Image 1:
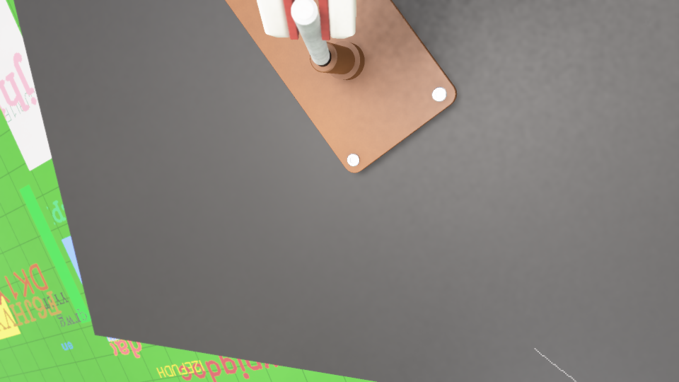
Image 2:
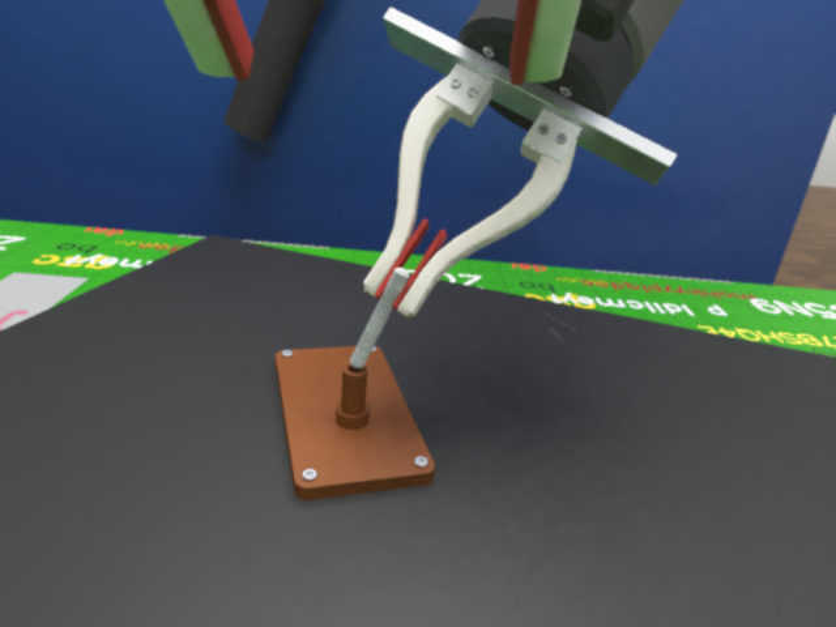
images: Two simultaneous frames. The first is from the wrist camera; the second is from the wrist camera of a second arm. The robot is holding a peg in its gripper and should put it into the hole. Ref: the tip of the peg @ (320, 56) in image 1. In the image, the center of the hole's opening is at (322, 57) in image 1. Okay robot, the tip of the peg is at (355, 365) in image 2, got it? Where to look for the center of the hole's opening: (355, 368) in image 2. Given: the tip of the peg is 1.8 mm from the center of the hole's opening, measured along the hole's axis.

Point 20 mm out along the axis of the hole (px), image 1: (296, 52)
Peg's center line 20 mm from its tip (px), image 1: (315, 40)
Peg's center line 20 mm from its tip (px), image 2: (375, 324)
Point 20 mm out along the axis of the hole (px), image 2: (357, 324)
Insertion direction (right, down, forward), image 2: [-0.10, 0.91, 0.41]
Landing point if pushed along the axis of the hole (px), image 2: (355, 368)
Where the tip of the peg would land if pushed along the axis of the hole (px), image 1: (322, 56)
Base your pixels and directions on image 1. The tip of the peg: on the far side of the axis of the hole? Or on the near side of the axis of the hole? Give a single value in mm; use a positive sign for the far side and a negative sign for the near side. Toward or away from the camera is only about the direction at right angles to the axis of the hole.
0
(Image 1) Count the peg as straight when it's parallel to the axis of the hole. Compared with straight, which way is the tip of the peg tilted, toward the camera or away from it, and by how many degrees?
Away from the camera, 17°
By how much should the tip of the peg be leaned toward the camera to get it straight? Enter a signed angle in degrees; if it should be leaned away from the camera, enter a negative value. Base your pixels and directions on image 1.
17°
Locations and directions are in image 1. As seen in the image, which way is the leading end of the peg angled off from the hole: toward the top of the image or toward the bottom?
bottom
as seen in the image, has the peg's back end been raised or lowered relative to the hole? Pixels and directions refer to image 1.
it's been raised.
